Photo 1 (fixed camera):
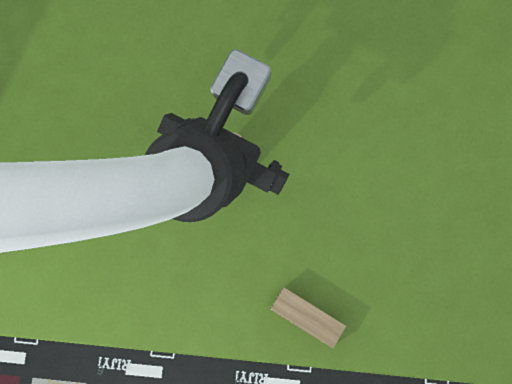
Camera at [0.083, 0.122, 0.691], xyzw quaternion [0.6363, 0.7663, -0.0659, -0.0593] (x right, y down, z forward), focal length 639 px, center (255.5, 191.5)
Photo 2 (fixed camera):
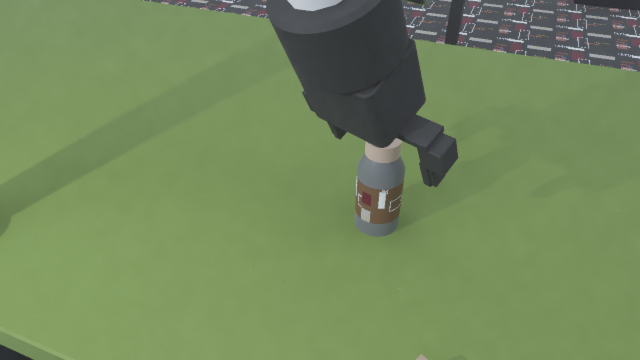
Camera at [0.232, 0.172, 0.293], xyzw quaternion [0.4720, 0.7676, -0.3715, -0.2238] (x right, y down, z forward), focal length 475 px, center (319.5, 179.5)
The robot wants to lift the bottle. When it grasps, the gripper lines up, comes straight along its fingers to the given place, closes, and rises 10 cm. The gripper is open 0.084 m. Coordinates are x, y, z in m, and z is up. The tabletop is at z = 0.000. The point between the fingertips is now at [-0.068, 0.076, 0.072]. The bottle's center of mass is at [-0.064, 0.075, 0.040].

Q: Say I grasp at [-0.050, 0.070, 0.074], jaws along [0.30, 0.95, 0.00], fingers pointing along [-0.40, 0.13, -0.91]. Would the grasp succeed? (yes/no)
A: no
